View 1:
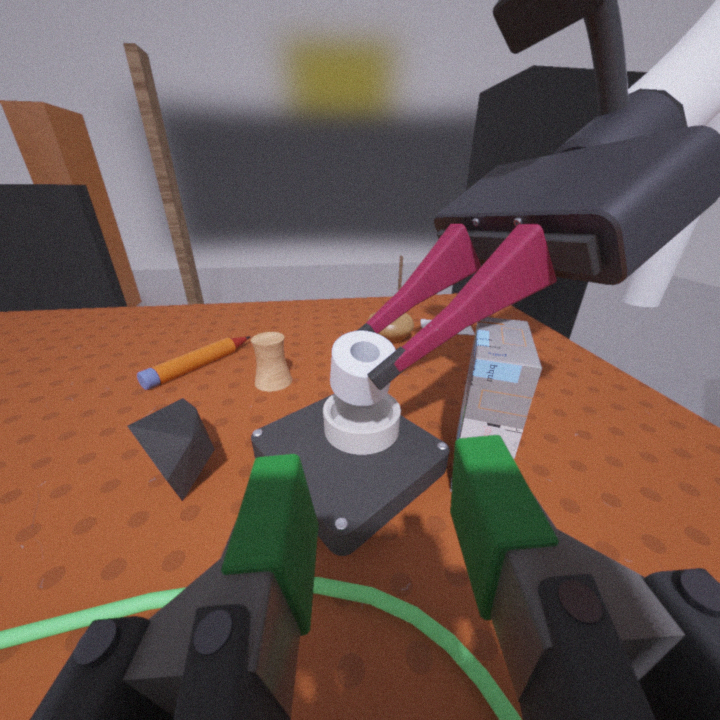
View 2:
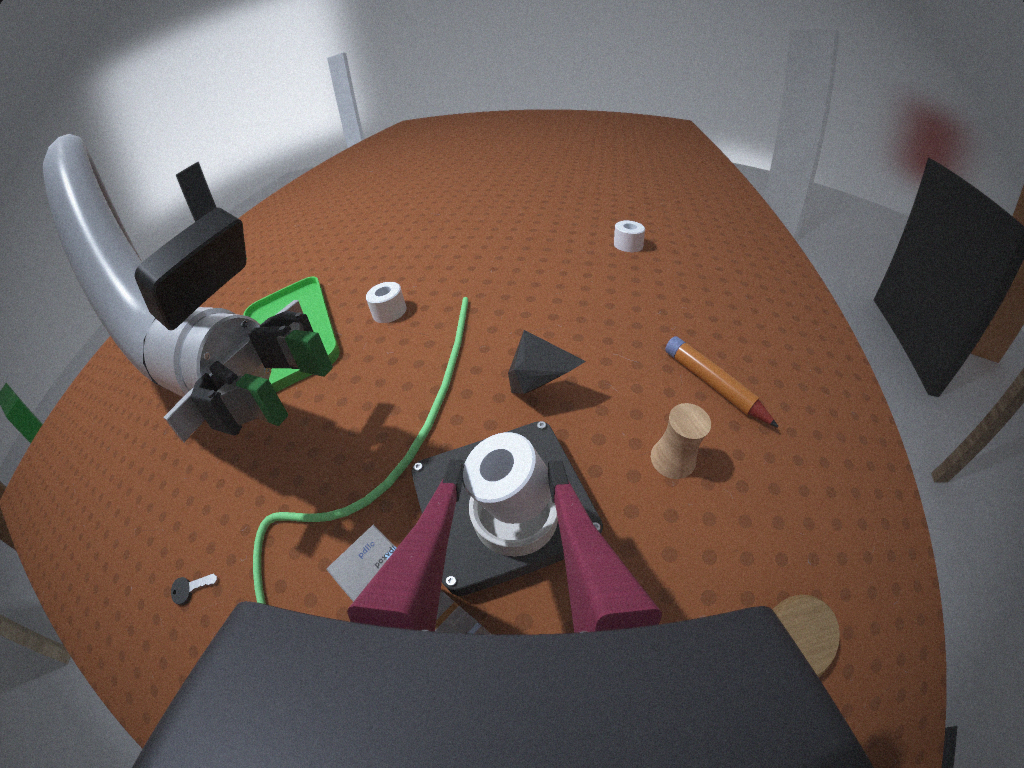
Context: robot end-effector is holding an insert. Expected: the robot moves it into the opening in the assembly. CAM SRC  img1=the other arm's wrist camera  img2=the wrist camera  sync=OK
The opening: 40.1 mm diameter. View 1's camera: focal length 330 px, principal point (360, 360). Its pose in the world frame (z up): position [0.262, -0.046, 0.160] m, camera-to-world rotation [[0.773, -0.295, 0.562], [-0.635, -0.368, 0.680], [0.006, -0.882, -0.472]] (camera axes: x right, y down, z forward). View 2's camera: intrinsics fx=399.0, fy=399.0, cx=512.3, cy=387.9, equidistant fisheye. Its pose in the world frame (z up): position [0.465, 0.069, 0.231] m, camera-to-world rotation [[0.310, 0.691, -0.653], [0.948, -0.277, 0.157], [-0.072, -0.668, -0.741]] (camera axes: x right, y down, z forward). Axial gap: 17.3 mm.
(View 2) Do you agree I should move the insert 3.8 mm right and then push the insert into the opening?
No. That move goes the wrong way. Tilt the insert's back end 19° right and 3° toward the camera, pivoting on its bottom. Move the insert 3.8 mm left. Then push it straight in.
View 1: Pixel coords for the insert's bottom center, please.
(359, 381)
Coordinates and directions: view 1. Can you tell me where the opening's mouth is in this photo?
(361, 407)
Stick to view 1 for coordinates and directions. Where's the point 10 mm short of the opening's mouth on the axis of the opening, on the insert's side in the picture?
(361, 394)
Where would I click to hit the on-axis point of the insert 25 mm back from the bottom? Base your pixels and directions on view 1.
(364, 353)
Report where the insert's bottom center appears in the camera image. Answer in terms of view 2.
(518, 490)
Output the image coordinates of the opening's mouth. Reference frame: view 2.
(513, 504)
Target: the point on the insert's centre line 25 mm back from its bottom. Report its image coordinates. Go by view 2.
(497, 466)
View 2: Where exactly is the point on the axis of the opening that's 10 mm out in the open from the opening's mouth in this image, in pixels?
(512, 496)
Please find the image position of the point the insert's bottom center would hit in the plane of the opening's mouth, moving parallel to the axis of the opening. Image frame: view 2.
(520, 504)
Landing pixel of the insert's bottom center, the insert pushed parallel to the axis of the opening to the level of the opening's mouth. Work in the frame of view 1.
(359, 404)
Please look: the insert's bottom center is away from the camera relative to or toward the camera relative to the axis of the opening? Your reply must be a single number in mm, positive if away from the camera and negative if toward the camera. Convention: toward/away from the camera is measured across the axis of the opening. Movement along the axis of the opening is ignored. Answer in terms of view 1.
3.6
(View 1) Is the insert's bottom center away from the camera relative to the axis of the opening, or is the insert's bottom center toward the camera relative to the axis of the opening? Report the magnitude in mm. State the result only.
away, 3.6 mm
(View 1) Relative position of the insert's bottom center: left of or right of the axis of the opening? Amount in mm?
left, 1.3 mm
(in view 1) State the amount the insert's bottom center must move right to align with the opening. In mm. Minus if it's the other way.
1.3
